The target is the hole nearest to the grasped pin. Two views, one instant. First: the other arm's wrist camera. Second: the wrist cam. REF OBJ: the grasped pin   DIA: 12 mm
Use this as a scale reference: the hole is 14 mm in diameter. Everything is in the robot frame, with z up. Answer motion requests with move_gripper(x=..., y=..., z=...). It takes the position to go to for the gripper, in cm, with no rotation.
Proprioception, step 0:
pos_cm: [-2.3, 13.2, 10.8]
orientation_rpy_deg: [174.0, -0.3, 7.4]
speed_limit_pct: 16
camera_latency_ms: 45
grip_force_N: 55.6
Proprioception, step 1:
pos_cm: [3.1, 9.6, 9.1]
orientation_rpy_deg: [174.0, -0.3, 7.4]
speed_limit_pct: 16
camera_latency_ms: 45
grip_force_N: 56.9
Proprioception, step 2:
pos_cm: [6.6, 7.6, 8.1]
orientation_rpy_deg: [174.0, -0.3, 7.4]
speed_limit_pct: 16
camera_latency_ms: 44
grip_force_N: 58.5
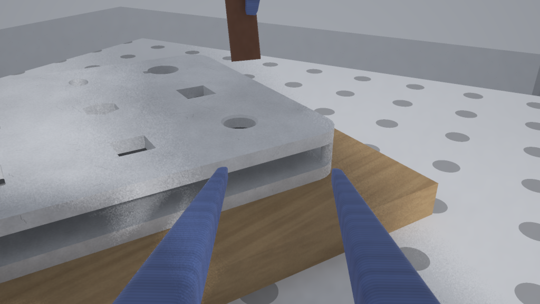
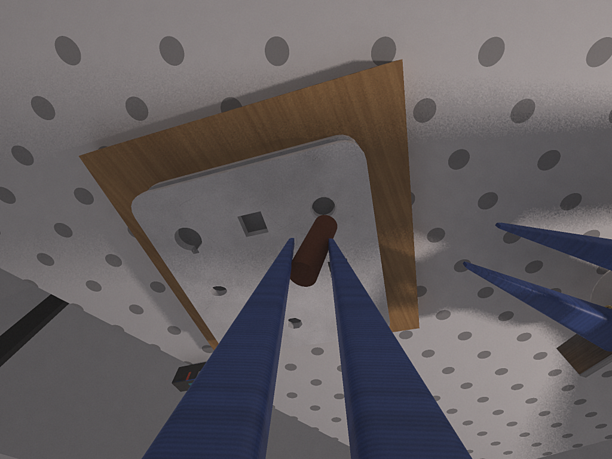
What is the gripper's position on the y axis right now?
7.6 cm
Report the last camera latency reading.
44 ms
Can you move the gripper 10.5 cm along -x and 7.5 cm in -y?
move_gripper(x=-3.9, y=0.1, z=8.1)
